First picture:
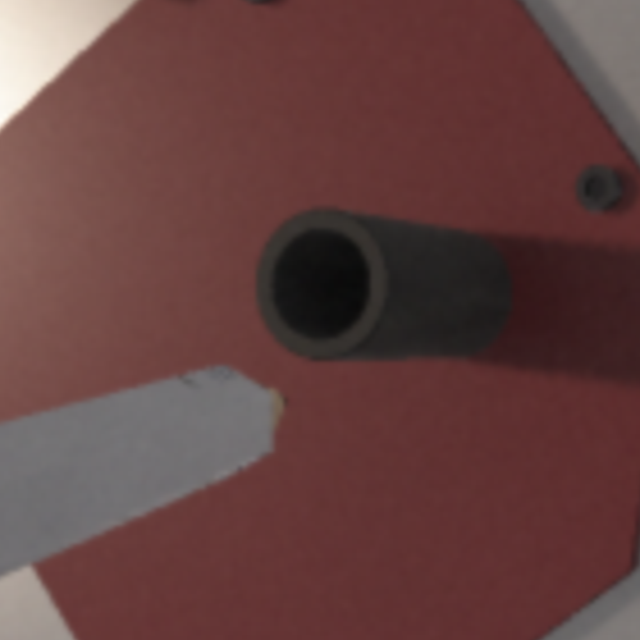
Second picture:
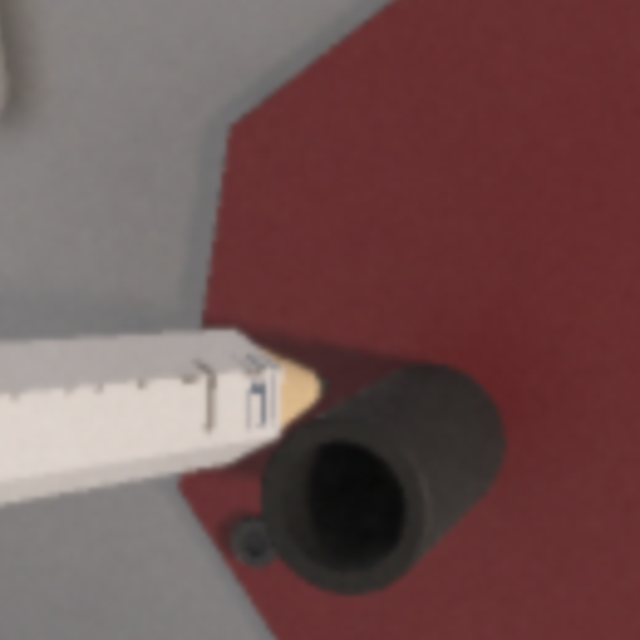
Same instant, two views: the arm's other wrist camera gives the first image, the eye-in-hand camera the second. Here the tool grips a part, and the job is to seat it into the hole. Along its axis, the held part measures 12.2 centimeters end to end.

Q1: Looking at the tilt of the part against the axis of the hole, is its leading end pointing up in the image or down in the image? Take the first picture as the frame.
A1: up

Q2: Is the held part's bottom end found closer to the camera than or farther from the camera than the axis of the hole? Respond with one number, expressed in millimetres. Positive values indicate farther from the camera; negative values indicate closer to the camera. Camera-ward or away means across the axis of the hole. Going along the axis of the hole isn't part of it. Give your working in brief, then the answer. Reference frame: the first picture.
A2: The first picture: leading end at (281, 401), hole at (320, 284)
The second picture: leading end at (324, 385), hole at (342, 506)
Let g be the gap along the axis, d the offset away from the first picture's camera, and s the offset downward in the first picture
s ≈ 11.6 mm
In the first picture it looks 2.9 mm out along the axis: 0.48 g + 0.88 d - 0.06 s = 2.9
In the second picture it looks -4.7 mm out along the axis: 0.36 g - 0.72 d - 0.59 s = -4.7
Solving: g = 6.8 mm, d = 0.4 mm
Answer: 0.4

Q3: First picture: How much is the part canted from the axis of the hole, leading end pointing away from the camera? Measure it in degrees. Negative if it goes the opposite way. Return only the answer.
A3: 11
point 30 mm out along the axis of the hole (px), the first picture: (148, 271)
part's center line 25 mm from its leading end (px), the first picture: (182, 436)
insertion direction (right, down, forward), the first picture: [0.32, 0.02, 0.95]
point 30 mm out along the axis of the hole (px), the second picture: (223, 598)
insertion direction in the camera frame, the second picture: [0.32, 0.02, 0.95]
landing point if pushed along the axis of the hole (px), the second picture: (347, 372)
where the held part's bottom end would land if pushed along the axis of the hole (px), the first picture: (316, 399)
